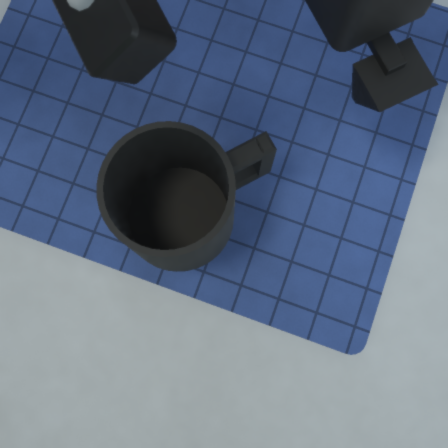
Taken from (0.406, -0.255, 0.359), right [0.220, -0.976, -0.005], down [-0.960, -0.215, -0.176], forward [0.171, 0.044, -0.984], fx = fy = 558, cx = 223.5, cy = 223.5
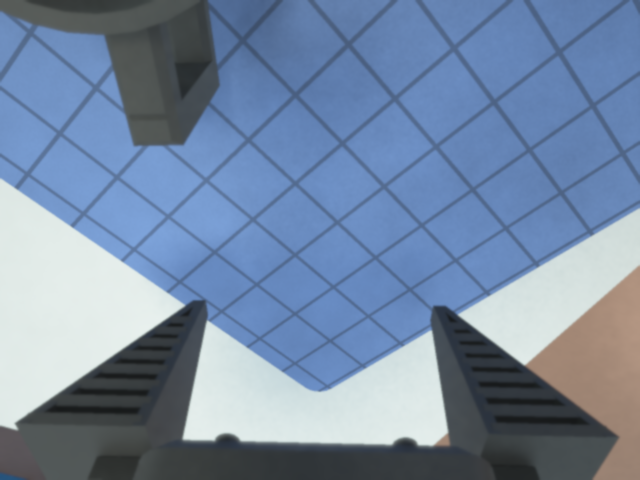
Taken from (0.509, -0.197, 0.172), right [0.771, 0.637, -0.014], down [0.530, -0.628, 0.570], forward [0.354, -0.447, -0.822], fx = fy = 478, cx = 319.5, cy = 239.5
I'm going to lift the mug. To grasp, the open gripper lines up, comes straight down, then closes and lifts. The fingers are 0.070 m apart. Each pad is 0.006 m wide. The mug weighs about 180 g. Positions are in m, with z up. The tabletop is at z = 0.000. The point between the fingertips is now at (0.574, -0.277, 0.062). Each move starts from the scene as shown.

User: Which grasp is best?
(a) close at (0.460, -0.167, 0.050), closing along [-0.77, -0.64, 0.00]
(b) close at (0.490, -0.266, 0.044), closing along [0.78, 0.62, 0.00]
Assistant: (b)

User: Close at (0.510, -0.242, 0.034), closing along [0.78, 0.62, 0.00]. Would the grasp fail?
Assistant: No

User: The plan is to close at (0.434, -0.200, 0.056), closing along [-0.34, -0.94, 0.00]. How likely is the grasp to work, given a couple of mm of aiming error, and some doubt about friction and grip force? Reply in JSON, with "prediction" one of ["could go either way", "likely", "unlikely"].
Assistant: {"prediction": "unlikely"}

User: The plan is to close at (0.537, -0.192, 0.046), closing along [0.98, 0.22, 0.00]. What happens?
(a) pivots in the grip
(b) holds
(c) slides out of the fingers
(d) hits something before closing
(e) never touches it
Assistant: d
